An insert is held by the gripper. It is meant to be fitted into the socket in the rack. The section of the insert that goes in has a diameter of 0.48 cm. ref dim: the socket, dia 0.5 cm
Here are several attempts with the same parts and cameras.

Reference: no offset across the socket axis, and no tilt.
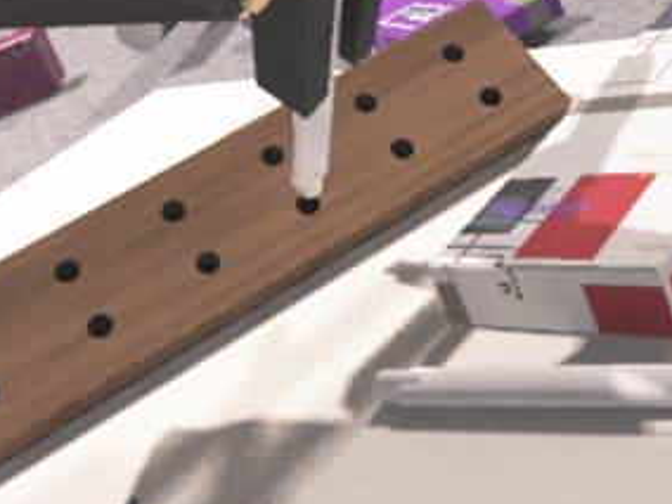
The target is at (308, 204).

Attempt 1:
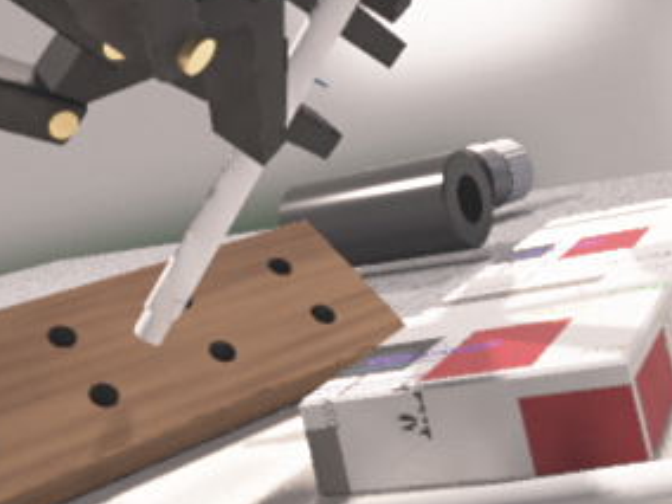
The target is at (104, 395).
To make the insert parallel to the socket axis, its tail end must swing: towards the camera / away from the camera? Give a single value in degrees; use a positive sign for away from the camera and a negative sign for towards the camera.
-28
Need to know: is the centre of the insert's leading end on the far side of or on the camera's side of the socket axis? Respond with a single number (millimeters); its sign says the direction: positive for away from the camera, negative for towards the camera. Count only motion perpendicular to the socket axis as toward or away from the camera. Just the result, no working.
10.1
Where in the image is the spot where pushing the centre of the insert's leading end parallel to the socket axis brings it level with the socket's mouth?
(140, 356)
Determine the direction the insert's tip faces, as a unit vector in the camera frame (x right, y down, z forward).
[-0.49, 0.87, 0.02]

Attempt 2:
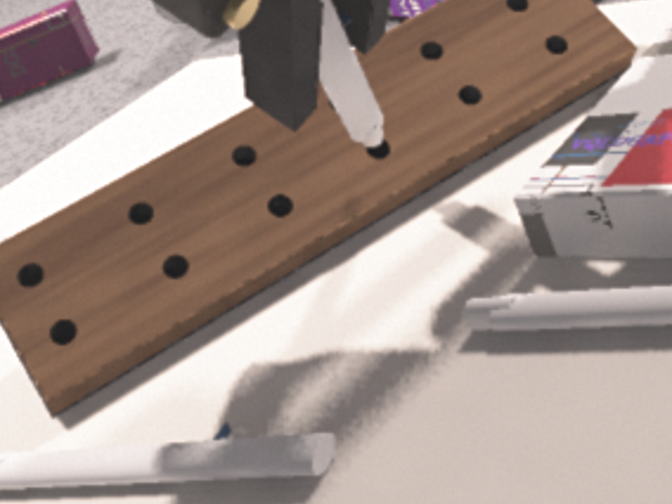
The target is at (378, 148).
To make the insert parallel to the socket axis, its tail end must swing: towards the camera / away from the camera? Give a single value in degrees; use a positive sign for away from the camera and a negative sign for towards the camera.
13
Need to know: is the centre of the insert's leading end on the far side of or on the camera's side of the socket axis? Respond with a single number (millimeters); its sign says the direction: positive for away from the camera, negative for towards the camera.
0.8
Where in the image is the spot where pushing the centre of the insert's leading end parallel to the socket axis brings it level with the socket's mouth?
(370, 144)
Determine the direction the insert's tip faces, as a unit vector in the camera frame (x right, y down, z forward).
[0.21, 0.36, 0.91]

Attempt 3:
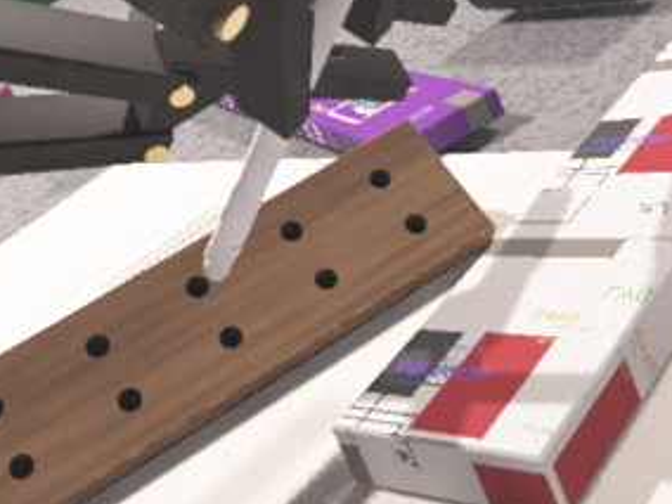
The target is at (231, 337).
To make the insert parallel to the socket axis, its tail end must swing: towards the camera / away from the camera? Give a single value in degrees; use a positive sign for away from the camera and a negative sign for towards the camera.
-20
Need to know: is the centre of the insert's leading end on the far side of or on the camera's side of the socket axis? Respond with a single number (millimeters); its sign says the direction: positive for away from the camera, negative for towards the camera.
1.4
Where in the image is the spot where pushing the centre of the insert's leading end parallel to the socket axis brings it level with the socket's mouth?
(220, 332)
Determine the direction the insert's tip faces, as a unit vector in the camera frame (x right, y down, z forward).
[-0.34, 0.77, 0.54]

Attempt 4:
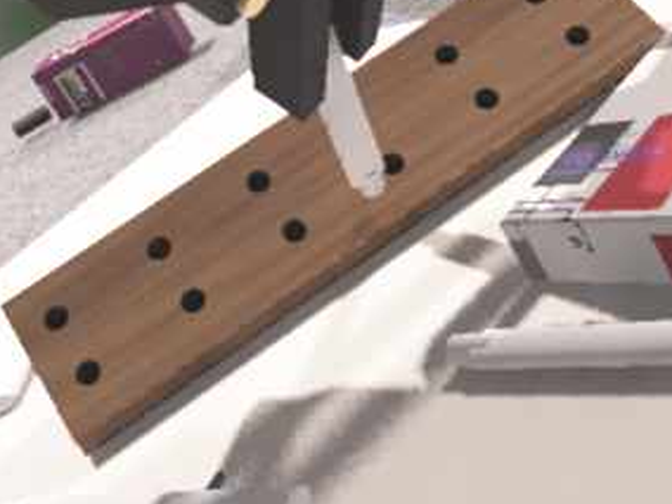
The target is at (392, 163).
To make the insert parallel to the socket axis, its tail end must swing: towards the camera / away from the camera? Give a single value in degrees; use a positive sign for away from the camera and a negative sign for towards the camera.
-6
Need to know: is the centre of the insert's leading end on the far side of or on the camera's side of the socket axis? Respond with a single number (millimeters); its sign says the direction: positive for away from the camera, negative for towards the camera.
-4.9
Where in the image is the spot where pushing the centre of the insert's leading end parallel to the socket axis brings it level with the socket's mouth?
(373, 191)
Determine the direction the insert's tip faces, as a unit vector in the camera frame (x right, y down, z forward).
[0.23, 0.56, 0.80]

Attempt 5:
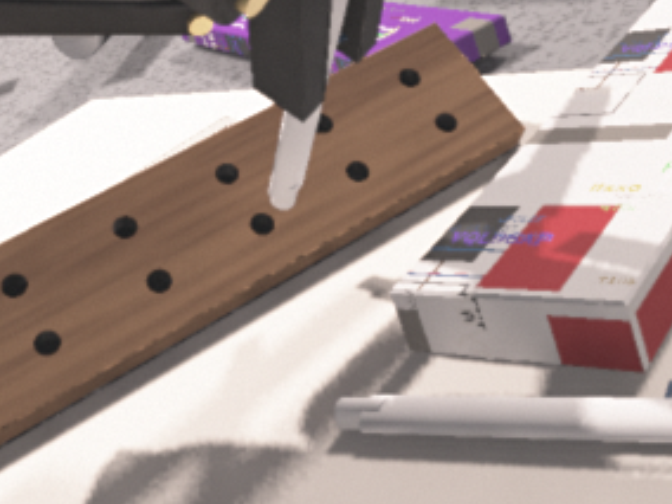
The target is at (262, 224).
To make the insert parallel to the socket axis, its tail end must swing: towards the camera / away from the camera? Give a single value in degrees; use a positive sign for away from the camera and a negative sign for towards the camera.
-2
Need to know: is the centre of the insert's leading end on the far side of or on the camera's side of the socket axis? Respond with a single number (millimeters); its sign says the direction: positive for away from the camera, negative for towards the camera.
1.9
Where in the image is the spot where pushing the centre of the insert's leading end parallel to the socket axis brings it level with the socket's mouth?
(279, 218)
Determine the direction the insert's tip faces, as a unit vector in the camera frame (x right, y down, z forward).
[-0.13, 0.57, 0.81]

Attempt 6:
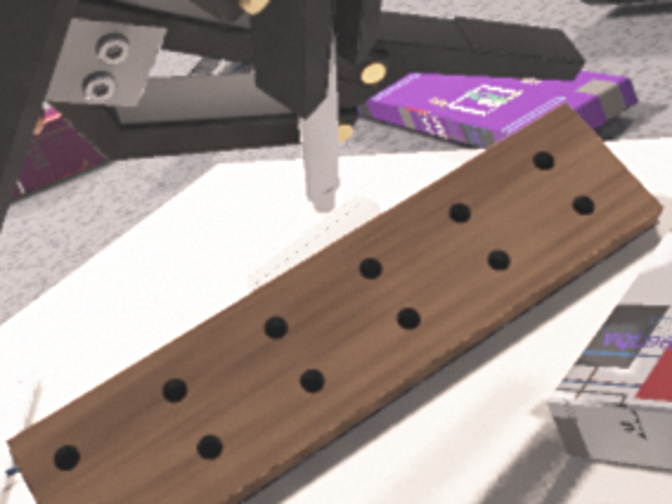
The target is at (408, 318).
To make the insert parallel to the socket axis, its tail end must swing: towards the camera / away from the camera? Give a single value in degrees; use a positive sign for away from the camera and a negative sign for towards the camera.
-3
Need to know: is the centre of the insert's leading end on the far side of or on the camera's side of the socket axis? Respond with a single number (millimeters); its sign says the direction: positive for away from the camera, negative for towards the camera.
11.5
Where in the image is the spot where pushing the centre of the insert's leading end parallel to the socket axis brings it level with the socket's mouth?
(321, 253)
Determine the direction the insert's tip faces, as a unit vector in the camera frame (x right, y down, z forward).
[0.04, 0.60, 0.80]

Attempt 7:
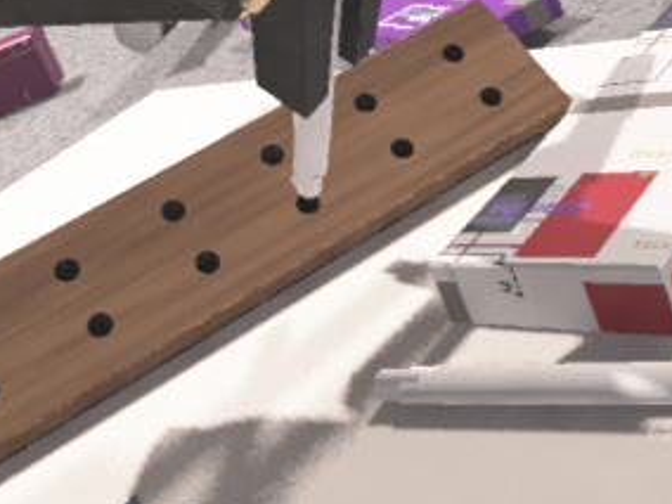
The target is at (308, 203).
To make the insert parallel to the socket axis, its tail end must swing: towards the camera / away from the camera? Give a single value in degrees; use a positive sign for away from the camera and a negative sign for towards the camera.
0
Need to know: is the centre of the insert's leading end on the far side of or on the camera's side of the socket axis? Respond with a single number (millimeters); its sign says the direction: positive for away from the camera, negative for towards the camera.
0.0
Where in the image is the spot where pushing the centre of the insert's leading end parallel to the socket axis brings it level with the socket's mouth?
(308, 203)
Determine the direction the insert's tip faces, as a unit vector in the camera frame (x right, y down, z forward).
[-0.03, 0.54, 0.84]
